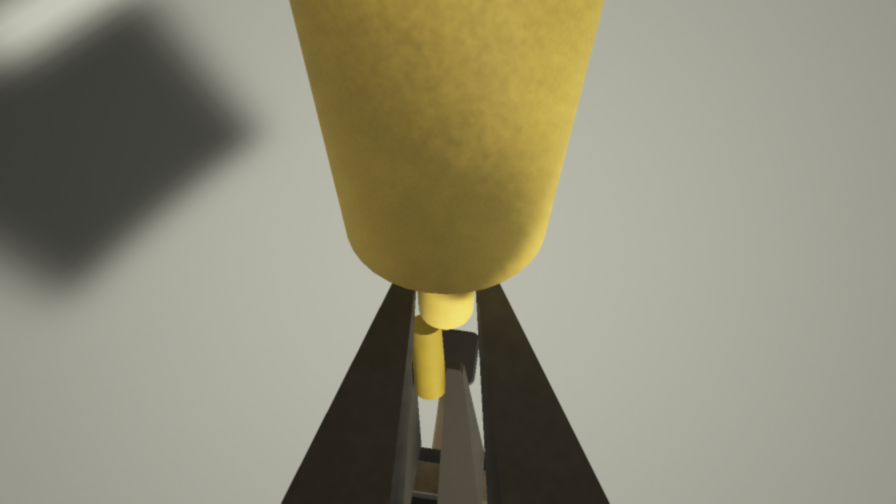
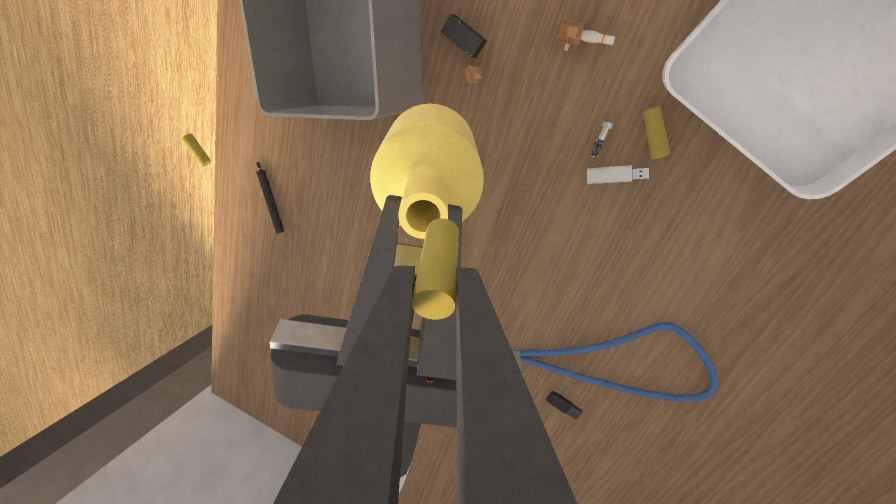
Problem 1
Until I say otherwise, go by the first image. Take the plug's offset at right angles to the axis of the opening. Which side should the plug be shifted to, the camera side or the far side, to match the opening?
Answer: The camera side, 0.9 mm.
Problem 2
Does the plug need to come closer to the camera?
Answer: Yes.
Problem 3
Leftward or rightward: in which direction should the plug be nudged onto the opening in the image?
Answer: Rightward
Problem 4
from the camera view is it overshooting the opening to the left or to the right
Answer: to the left
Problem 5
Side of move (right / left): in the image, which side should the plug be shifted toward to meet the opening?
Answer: Right
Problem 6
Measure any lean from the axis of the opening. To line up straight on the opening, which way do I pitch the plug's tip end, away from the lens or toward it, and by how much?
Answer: Toward the lens, 15°
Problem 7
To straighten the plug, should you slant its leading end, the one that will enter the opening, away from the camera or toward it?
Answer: toward
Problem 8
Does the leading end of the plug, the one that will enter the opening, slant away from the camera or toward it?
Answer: away
